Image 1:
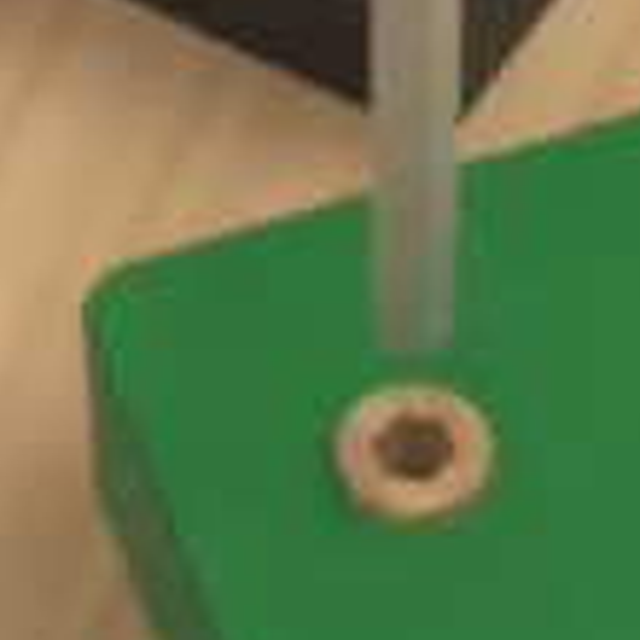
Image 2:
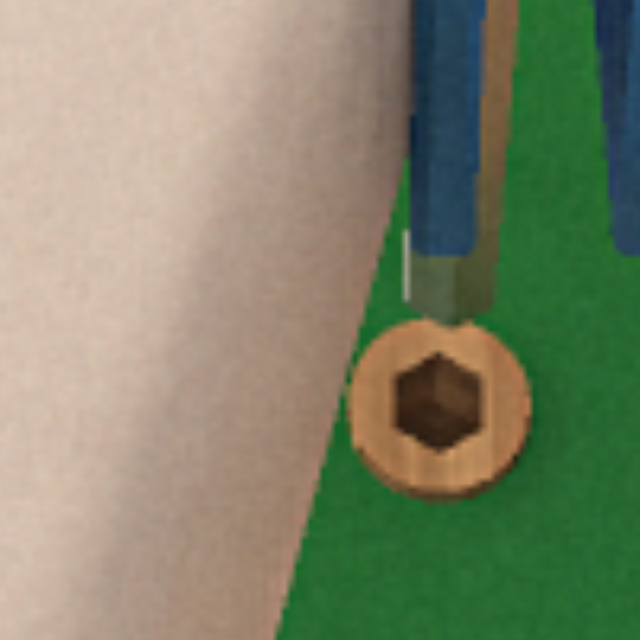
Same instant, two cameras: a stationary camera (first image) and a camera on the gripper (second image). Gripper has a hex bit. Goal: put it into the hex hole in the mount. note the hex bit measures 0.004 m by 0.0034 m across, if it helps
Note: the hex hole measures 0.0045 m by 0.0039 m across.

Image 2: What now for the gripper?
It's lined up and straight, so push it straight in.
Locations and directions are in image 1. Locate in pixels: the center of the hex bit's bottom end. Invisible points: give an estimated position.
(412, 331)
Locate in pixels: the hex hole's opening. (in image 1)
(413, 448)
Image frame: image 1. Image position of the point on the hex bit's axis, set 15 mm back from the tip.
(414, 141)
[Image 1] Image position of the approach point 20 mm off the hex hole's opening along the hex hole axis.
(417, 205)
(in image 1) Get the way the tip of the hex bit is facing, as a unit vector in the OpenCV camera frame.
[0.10, 0.52, 0.85]
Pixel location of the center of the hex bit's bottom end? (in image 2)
(449, 287)
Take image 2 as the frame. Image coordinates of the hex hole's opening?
(439, 402)
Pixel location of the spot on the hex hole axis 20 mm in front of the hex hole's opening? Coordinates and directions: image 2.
(452, 163)
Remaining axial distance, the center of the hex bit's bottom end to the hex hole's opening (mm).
10.0 mm
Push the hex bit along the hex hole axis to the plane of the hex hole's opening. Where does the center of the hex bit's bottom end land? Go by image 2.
(443, 401)
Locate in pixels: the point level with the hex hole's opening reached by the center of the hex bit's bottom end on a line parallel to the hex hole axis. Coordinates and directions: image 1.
(410, 449)
